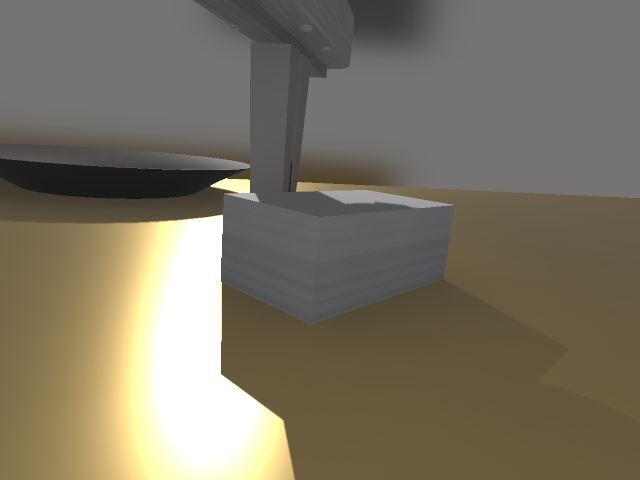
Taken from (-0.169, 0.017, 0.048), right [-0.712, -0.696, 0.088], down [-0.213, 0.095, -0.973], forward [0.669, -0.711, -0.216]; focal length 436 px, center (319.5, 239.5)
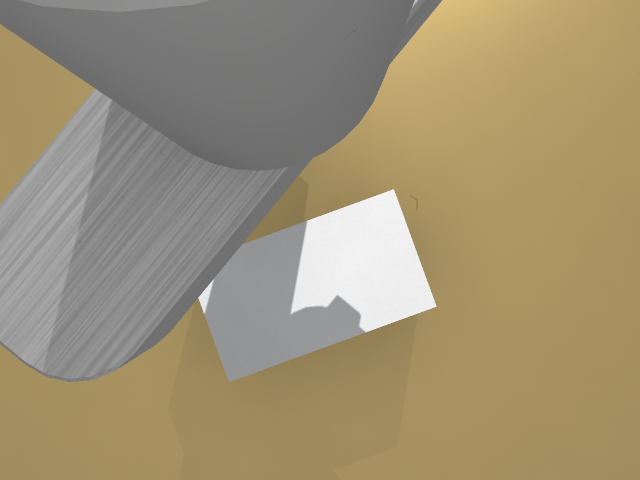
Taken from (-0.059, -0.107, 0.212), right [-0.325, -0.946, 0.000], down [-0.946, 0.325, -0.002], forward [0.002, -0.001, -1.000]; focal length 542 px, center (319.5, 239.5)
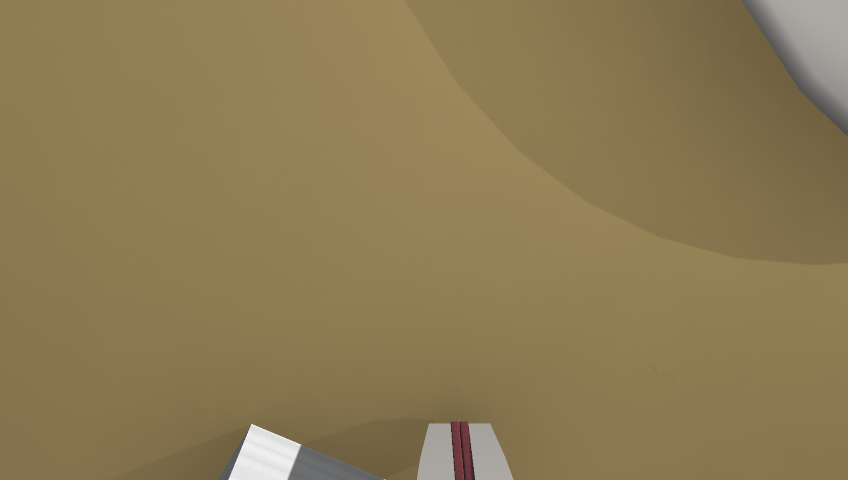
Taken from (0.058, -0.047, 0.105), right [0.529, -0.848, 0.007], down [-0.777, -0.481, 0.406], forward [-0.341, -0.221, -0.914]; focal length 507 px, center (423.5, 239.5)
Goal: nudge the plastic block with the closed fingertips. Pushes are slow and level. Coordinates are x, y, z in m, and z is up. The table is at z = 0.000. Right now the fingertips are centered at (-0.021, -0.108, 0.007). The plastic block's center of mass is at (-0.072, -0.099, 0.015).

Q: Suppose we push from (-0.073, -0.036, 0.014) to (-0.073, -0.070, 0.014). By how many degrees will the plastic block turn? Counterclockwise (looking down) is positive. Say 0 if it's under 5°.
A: 0
